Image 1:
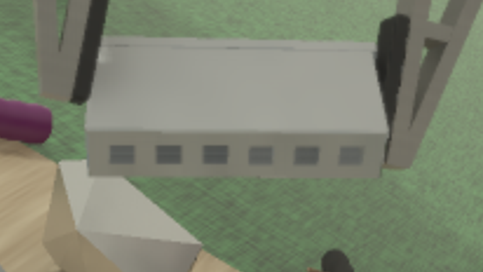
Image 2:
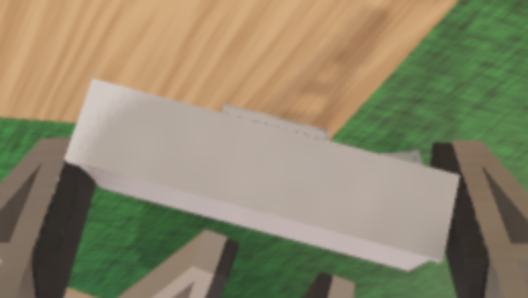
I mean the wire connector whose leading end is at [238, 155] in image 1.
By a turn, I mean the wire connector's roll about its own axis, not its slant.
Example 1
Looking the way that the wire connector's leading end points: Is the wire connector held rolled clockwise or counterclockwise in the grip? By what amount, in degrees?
15° clockwise

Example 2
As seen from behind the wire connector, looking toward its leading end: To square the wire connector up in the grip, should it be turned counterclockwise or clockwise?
Counterclockwise

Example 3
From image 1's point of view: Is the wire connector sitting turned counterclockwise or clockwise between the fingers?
Counterclockwise

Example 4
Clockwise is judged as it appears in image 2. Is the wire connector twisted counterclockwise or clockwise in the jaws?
Clockwise
